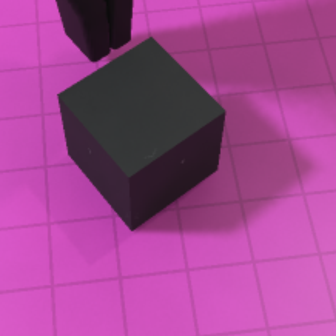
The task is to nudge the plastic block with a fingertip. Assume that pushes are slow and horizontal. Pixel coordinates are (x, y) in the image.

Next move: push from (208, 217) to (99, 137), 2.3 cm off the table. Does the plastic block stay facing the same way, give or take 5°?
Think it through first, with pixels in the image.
In the image, it goes mostly left.
The center of mass is at (141, 134). Projected to the push's height, it's at (141, 119).
The push's line passes below the center of mass.
Pushing left, below the center of mass, turns it clockwise.
Answer: No
